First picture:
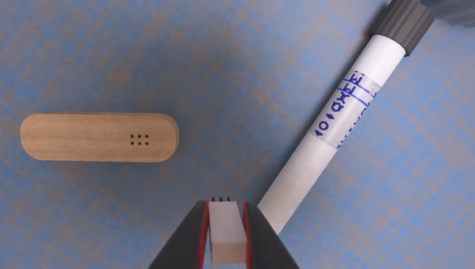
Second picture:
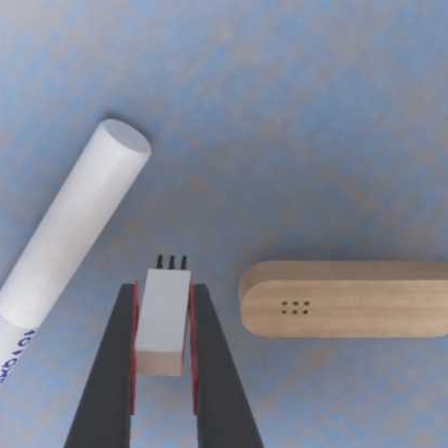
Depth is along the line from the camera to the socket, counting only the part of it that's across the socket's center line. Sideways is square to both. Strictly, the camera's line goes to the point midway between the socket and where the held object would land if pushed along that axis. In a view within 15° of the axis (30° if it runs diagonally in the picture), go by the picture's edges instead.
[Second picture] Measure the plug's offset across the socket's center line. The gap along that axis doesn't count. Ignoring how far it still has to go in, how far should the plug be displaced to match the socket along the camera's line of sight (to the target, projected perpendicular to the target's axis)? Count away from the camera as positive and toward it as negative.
+22.9 mm
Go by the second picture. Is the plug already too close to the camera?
Yes
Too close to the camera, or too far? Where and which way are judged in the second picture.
Too close.
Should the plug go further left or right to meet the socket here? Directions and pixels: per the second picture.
right
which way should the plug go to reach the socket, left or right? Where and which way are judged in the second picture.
right
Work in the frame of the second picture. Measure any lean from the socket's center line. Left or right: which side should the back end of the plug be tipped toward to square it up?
Right
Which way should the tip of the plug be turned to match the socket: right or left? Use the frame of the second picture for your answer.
Left
